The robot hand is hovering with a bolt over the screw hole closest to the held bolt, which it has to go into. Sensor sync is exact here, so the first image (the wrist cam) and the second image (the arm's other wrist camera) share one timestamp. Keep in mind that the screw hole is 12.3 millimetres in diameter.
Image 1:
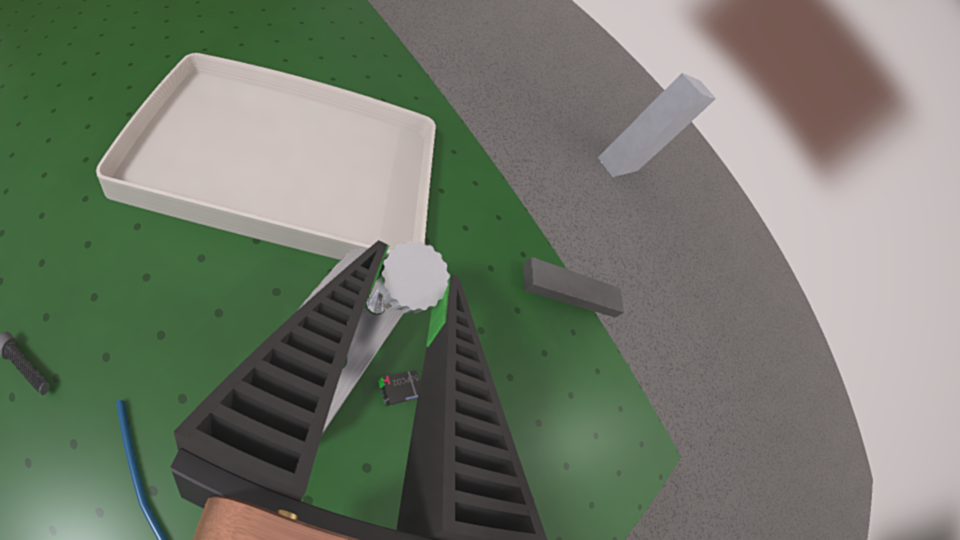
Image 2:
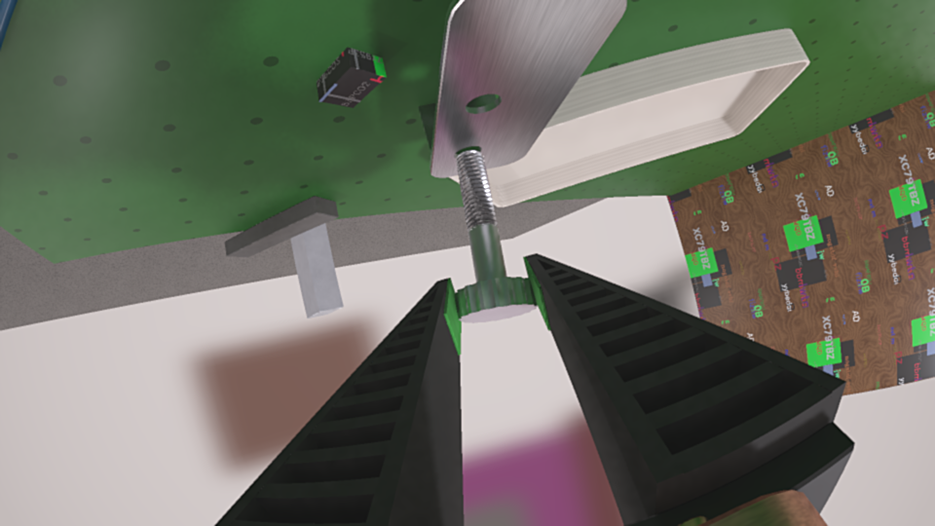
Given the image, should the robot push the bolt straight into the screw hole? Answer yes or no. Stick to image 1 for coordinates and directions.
No. Swing the bolt's tail end 2° to the left and 14° toward the top of the picture, pivoting on its tip. Then push it straight in.

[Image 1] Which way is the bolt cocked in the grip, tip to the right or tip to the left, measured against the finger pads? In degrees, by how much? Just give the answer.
Left, 5°
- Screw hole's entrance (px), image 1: (375, 304)
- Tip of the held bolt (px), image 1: (376, 302)
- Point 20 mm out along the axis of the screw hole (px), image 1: (385, 289)
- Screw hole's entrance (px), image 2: (467, 152)
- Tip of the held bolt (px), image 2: (469, 157)
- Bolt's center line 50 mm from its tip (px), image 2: (490, 271)
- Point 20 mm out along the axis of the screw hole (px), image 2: (480, 196)
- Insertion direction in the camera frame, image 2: [-0.26, -0.96, 0.10]
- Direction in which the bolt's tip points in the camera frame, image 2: [-0.15, -0.94, 0.31]
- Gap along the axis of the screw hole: 2.5 mm
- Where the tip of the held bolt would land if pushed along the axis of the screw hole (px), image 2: (467, 152)
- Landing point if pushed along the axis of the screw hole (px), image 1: (375, 304)

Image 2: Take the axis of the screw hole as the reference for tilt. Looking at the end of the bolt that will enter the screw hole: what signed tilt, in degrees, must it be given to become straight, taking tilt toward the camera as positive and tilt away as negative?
13°
